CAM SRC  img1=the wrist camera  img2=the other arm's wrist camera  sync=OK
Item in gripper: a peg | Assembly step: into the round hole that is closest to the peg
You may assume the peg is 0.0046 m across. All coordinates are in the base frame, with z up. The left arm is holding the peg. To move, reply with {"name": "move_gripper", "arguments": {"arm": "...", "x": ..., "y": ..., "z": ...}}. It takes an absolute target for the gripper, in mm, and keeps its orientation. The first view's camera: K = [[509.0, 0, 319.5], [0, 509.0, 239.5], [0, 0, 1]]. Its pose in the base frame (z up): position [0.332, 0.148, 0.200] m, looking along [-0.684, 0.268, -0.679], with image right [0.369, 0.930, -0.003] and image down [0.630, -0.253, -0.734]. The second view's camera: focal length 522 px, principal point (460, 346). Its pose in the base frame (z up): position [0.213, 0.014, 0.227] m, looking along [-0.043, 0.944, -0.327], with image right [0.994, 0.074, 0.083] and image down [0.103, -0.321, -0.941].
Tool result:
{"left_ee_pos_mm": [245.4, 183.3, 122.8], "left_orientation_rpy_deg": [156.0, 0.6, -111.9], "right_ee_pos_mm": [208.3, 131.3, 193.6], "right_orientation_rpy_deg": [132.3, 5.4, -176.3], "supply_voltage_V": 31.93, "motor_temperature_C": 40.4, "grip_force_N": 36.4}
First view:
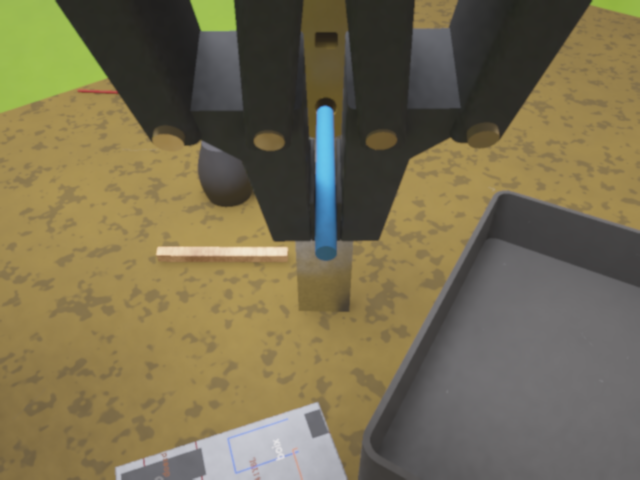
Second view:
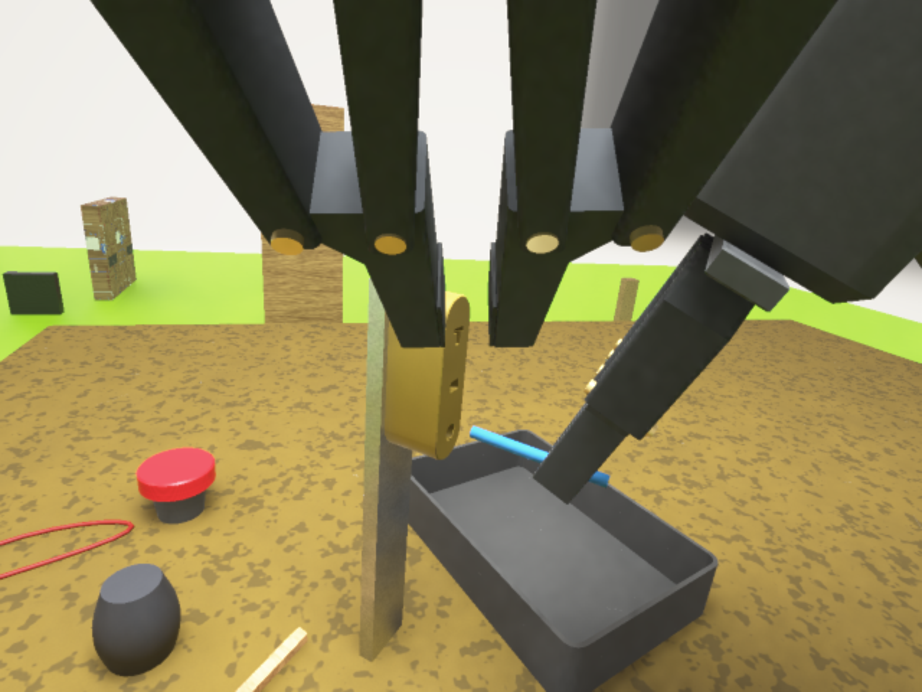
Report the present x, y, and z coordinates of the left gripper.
[245.4, 183.3, 122.8]
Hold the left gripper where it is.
{"name": "move_gripper", "arguments": {"arm": "left", "x": 245.4, "y": 183.3, "z": 122.8}}
